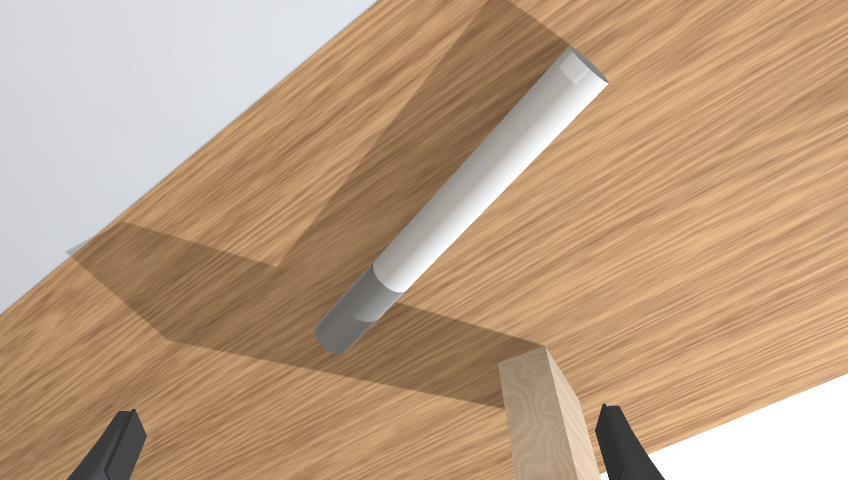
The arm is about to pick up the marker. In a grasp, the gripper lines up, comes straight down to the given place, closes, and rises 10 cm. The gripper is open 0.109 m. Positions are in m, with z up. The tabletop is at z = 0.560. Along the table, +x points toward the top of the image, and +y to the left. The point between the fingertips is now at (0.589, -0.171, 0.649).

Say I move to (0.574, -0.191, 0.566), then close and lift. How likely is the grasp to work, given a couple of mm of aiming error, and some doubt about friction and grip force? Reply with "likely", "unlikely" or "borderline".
likely

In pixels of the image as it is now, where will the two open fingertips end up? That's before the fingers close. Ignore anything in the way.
(290, 255) and (587, 253)

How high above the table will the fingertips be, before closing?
0.006 m
